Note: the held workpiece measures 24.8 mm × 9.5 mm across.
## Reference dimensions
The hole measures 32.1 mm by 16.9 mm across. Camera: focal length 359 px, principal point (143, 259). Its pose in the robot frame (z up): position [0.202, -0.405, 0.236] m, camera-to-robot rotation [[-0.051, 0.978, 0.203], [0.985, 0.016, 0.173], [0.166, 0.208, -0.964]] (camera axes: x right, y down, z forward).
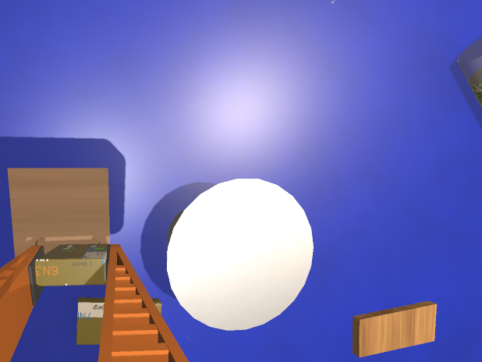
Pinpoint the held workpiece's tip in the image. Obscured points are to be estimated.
(84, 253)
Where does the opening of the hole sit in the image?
(68, 253)
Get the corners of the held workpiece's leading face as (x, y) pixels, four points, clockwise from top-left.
(58, 244), (110, 243), (111, 263), (59, 264)
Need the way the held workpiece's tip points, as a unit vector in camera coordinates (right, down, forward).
[-0.05, -0.16, 0.99]
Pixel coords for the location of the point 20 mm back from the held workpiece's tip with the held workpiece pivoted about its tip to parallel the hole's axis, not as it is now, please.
(85, 263)
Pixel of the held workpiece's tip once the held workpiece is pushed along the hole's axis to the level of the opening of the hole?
(84, 249)
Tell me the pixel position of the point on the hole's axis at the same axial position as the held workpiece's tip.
(67, 257)
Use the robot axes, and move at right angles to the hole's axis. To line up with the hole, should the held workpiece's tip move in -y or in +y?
-y
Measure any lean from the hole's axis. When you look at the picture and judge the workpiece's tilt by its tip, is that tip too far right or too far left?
The tip is too far right.
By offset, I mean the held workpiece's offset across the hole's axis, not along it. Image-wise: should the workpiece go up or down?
Down
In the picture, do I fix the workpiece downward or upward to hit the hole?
Fix it downward in the picture.
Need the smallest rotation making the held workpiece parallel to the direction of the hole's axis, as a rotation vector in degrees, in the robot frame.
[-7, 3, 0]
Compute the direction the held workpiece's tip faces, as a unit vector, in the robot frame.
[0.05, 0.11, -0.99]
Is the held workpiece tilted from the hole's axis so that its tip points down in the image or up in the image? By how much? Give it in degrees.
down, 3°
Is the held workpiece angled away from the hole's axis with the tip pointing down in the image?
yes
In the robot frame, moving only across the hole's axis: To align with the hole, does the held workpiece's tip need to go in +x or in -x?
+x
